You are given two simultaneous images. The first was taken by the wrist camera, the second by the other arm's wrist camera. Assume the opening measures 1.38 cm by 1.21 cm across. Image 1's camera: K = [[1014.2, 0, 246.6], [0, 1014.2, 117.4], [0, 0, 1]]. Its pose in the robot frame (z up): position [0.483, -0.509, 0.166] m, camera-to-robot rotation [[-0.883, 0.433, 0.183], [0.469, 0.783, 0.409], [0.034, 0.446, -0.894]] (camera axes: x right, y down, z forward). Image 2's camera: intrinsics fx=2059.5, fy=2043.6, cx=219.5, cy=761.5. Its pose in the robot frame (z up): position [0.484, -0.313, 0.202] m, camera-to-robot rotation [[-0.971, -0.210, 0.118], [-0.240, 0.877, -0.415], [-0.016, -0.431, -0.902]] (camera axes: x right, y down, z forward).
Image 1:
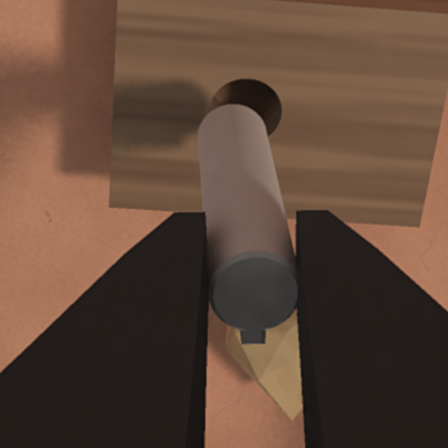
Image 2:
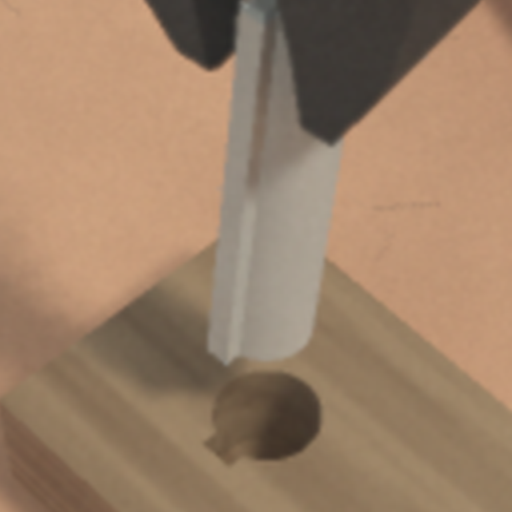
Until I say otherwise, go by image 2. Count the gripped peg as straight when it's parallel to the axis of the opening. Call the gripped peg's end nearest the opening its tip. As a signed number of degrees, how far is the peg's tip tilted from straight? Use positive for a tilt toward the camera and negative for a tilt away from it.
+2°

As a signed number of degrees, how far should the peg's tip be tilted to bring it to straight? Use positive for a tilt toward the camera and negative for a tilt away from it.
-2°

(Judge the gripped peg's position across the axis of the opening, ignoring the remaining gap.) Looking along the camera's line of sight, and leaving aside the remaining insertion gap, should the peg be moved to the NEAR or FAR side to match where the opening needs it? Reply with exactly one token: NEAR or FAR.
NEAR

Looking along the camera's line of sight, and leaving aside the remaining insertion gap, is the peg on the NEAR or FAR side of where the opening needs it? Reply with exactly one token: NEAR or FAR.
FAR

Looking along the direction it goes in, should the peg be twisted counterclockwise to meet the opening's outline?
No.

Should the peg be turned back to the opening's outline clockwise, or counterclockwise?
clockwise

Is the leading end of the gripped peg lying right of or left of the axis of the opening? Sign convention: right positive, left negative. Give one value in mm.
-1

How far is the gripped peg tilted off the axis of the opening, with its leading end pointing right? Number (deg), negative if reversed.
-5

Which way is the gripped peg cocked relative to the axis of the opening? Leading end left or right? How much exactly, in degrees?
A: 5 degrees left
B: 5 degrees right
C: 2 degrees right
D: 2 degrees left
A
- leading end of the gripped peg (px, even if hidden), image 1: [232, 135]
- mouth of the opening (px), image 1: [245, 111]
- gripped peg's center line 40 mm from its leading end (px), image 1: [251, 266]
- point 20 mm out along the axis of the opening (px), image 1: [250, 171]
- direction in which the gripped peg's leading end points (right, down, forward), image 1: [-0.07, -0.37, 0.93]
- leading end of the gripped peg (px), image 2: [262, 324]
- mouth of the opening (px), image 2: [267, 415]
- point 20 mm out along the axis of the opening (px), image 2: [268, 299]
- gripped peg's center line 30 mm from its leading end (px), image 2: [290, 112]
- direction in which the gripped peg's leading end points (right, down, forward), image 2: [-0.07, 0.46, 0.88]
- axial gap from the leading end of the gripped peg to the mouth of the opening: 12 mm
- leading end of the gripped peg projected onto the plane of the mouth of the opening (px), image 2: [262, 391]
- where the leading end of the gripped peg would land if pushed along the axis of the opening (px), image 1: [230, 101]

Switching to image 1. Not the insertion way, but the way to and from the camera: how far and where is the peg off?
2 mm too close to the camera

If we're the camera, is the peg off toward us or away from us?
toward us
